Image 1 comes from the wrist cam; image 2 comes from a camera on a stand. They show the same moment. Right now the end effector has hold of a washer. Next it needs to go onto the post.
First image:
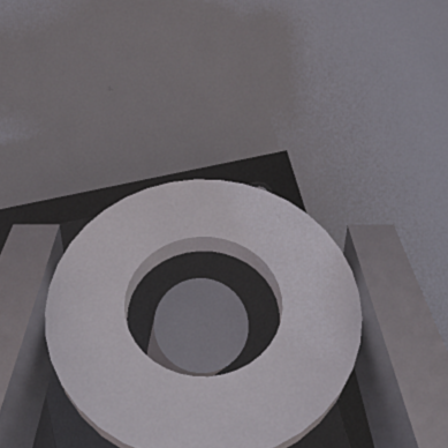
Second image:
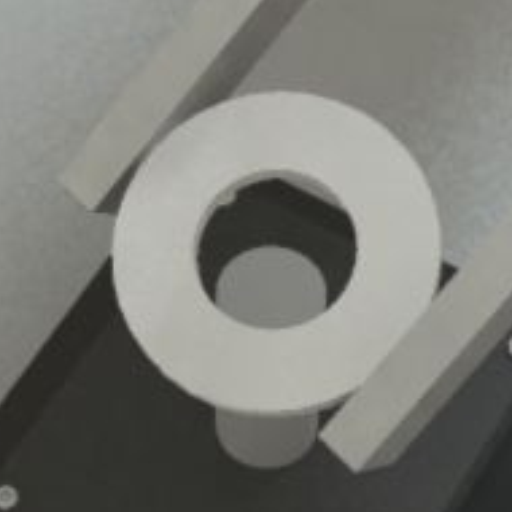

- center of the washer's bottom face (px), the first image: [203, 315]
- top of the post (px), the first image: [201, 324]
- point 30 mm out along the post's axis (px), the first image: [216, 301]
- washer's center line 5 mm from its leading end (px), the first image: [203, 304]
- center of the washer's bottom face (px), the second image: [278, 256]
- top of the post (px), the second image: [271, 293]
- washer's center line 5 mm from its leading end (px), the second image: [275, 250]
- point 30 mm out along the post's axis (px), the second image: [274, 219]
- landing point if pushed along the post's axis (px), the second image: [276, 295]
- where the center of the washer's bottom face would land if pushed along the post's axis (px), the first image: [196, 326]
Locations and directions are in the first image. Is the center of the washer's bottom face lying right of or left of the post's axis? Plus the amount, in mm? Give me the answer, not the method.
left, 1 mm
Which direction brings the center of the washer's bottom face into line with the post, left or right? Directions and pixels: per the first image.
right
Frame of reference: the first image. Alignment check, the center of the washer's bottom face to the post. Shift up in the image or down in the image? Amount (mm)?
0 mm
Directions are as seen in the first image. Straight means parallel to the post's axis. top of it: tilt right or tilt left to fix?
right
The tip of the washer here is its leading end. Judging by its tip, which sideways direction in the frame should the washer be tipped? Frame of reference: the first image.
Left
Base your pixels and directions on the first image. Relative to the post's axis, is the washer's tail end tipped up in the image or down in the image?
up
